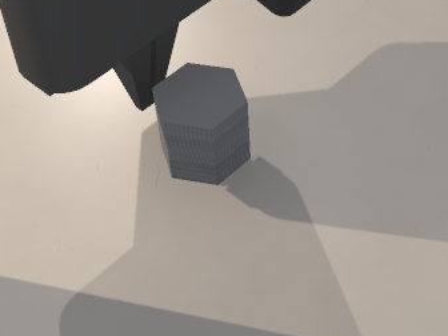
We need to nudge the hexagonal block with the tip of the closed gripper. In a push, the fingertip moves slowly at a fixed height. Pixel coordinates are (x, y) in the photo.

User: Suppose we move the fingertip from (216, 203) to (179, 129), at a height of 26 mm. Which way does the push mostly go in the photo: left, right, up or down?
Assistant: up

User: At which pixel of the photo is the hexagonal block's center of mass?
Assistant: (202, 123)

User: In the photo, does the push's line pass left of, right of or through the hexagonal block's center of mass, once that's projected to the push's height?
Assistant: Left of it

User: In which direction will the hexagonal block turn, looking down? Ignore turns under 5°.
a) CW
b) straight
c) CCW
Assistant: a
